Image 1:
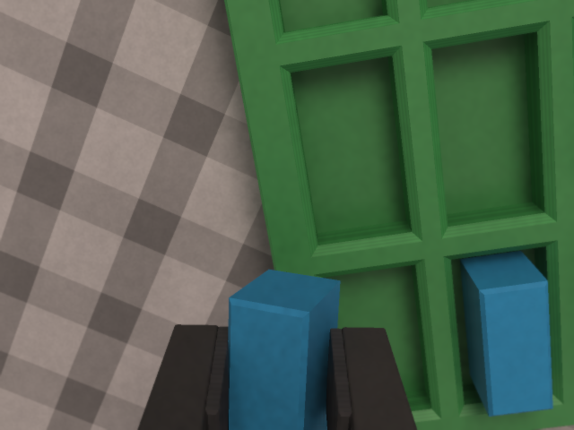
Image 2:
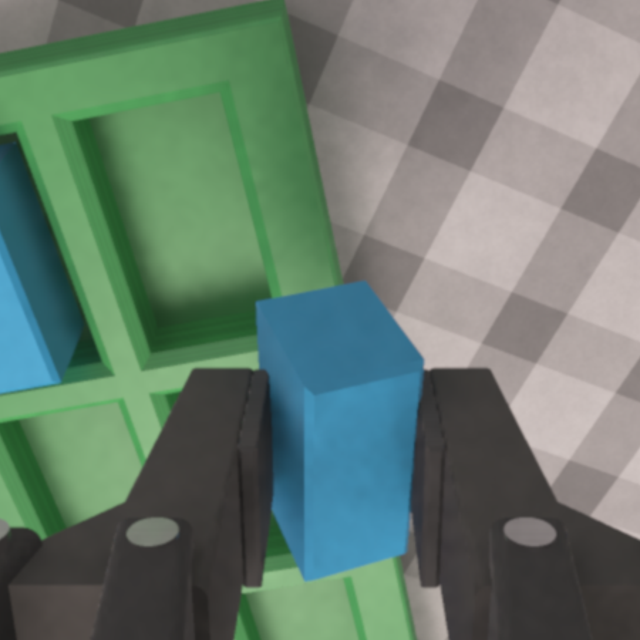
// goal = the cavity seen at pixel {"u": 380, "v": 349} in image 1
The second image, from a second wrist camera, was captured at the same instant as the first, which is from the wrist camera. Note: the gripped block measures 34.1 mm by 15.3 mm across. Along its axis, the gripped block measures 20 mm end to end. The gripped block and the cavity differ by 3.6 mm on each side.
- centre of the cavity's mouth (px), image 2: (181, 238)

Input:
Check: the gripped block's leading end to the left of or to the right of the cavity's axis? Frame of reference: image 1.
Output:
left
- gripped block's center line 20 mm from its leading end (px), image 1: (263, 394)
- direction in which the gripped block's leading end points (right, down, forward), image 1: [0.36, -0.19, 0.91]
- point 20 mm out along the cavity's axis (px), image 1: (390, 396)
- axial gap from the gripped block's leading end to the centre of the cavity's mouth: 24 mm
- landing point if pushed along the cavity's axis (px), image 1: (302, 301)

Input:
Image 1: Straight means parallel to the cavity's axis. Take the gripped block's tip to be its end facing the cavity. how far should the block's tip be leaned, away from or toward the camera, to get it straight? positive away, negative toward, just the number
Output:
-9°

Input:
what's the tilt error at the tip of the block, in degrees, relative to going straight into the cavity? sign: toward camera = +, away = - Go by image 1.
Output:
-9°
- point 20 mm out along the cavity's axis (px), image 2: (164, 298)
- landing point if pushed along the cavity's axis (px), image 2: (309, 307)

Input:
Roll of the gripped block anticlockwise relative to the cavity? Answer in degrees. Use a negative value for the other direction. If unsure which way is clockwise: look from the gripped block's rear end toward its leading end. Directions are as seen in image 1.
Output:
-11
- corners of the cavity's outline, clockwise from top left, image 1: (323, 281), (416, 267), (433, 413), (346, 424)

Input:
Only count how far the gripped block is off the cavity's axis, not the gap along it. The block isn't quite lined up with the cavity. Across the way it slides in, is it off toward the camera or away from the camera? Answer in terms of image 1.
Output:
toward

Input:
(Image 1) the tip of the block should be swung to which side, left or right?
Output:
left

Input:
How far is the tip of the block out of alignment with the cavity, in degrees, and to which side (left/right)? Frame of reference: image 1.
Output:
19 degrees, right
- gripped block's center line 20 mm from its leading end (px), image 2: (362, 480)
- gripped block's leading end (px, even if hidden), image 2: (309, 387)
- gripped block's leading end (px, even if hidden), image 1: (301, 351)

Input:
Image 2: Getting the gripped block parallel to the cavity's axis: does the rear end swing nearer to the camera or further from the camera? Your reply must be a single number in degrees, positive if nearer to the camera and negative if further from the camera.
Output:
2
